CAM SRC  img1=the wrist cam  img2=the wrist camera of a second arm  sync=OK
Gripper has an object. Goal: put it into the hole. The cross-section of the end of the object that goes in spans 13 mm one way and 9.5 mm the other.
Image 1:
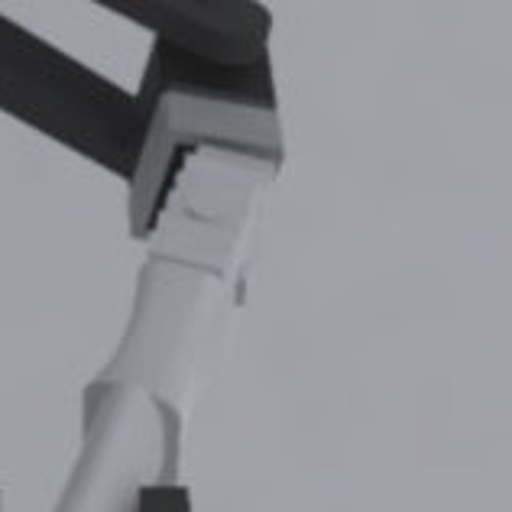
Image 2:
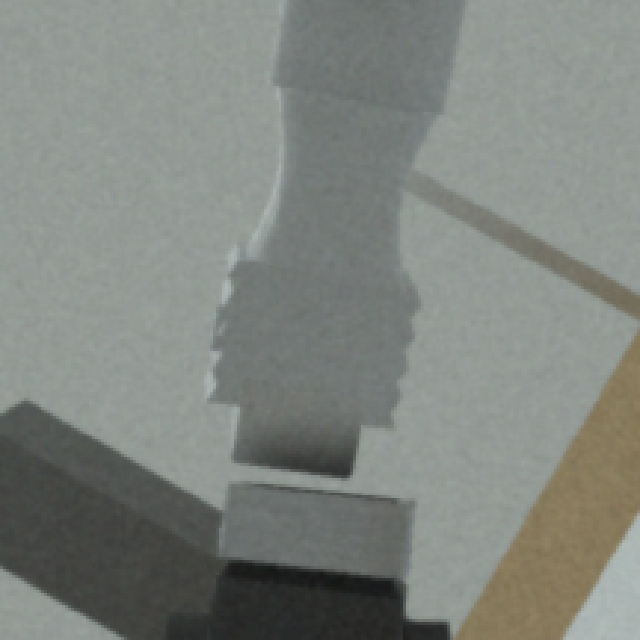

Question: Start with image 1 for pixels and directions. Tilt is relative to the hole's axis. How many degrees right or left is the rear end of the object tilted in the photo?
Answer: 20° left.
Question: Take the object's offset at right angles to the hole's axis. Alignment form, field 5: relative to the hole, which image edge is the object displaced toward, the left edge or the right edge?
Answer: Right edge
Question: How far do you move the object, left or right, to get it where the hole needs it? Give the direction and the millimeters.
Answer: 3.8 mm left
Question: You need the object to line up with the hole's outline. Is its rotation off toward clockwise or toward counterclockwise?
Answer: It's off toward counterclockwise.
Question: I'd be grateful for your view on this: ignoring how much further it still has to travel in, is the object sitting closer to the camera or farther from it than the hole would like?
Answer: closer
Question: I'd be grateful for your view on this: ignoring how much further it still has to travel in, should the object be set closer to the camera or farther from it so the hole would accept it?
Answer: farther
